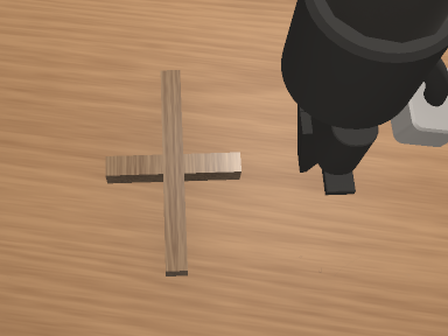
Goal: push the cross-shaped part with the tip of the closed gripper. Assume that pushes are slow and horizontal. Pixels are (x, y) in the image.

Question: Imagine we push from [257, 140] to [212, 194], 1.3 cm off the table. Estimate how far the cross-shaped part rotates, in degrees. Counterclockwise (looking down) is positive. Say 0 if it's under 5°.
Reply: -25
